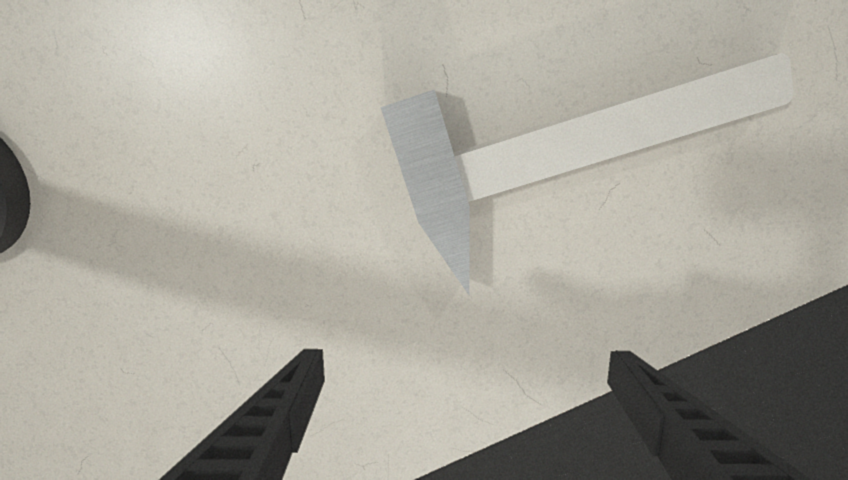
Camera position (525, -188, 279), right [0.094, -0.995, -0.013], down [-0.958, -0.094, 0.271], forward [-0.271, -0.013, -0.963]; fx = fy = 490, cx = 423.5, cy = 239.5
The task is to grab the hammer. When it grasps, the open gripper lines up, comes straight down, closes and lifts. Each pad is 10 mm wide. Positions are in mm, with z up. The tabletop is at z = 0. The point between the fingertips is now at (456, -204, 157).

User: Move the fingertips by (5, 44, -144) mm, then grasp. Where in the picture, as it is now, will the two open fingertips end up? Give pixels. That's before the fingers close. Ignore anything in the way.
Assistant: (299, 215) and (440, 216)

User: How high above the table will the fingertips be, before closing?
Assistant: 13 mm

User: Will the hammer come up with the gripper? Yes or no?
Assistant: No

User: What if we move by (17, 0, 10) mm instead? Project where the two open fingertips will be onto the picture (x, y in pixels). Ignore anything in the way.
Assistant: (318, 325) and (636, 327)

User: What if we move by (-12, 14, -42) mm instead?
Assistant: (310, 332) and (524, 333)

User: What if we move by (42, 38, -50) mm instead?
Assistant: (252, 177) and (475, 178)
